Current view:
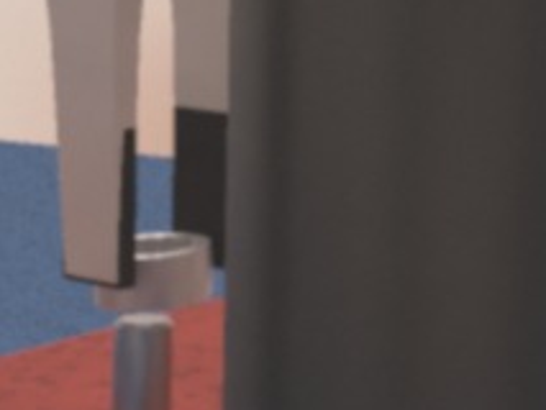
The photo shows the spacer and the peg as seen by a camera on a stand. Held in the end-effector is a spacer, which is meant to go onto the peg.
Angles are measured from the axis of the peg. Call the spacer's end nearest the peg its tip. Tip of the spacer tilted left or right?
Right
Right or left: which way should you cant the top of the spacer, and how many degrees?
Right, 5 degrees
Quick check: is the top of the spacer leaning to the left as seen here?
Yes.
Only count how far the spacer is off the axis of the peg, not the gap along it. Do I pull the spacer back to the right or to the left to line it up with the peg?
left
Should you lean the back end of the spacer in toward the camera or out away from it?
away
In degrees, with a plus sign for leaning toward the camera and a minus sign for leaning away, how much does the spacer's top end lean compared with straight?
+2°
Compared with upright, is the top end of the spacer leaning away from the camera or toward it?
toward
